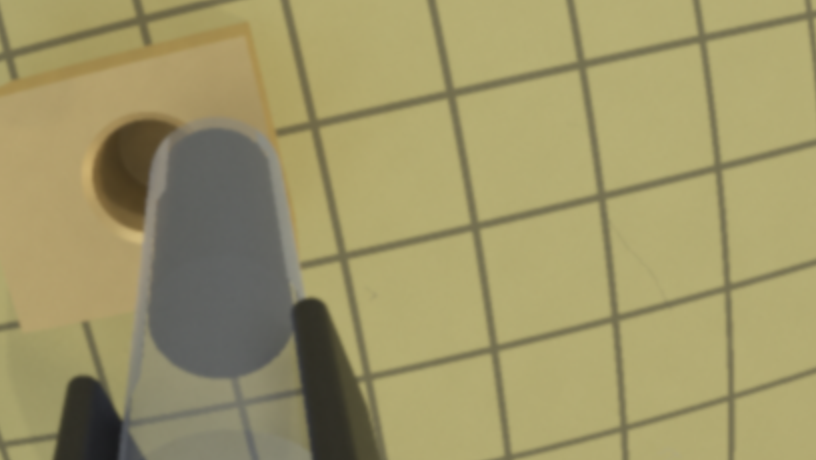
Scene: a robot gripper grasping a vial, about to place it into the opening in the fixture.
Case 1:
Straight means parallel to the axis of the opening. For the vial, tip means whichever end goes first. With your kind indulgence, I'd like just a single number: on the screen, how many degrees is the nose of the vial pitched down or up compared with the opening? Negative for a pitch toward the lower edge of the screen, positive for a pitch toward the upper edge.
+11°

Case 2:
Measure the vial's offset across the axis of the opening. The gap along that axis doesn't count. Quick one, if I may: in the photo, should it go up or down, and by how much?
Down, 6.3 mm

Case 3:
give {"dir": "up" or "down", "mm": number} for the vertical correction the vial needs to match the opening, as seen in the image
{"dir": "down", "mm": 6.3}

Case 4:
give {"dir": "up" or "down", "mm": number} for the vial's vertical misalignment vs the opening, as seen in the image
{"dir": "up", "mm": 6.3}

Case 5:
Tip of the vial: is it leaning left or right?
Left.

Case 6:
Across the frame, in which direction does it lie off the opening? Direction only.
right

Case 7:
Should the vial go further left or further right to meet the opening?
left

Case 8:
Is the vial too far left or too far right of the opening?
right
